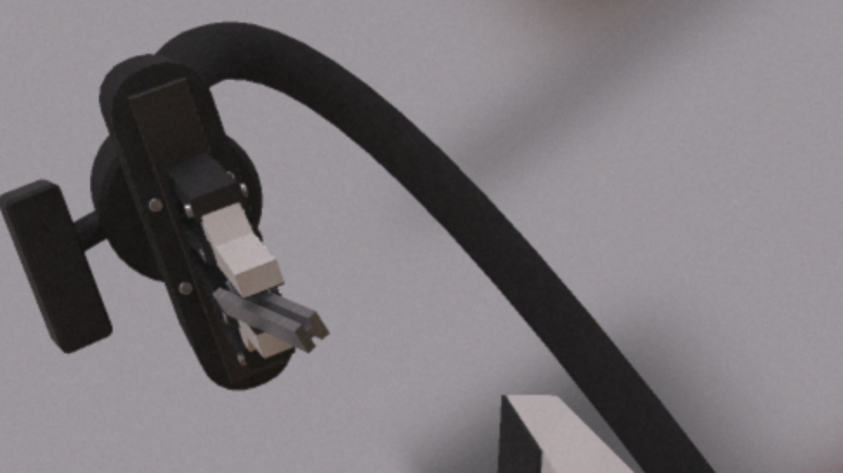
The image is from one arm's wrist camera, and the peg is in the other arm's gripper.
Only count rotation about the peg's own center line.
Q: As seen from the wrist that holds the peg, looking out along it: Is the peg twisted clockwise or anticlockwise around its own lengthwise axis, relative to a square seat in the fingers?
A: clockwise
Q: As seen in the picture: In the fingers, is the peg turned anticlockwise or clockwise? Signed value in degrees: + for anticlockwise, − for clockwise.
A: +16
